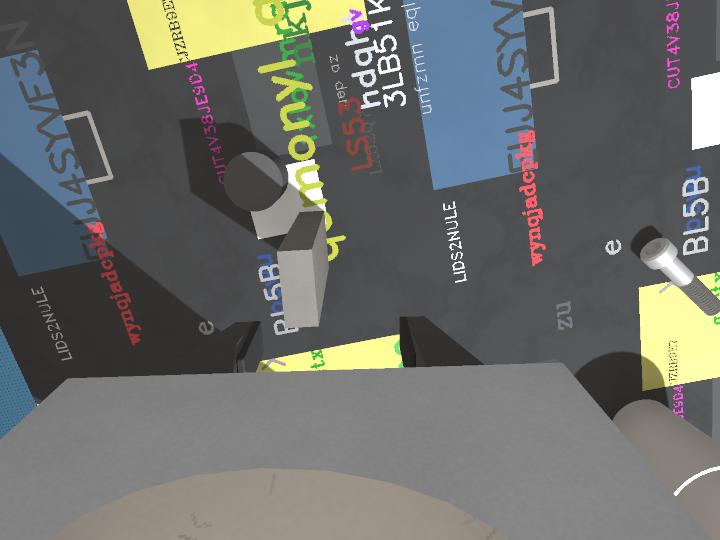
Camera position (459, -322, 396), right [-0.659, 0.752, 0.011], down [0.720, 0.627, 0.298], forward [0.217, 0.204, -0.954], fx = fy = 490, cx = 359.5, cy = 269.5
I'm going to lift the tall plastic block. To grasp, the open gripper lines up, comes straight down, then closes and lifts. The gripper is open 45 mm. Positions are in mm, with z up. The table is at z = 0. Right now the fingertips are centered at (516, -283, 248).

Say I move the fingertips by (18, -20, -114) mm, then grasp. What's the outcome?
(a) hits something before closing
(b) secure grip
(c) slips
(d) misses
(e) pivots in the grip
d

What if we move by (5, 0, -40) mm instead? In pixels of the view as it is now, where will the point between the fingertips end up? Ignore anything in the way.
(327, 301)

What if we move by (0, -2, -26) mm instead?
(329, 301)

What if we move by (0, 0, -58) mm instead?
(337, 278)

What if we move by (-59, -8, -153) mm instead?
(397, 149)
